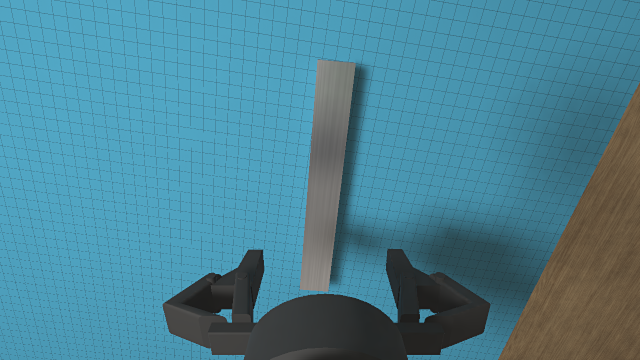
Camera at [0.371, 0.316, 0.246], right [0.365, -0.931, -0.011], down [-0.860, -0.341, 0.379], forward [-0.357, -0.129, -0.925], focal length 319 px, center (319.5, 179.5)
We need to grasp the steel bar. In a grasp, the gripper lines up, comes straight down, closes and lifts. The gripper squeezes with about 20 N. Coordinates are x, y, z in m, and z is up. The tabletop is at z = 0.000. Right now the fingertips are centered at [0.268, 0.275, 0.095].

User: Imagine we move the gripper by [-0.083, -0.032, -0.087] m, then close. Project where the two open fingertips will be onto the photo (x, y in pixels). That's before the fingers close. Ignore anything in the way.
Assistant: [285, 282] and [361, 282]

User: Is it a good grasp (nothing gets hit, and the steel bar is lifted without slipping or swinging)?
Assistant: No.
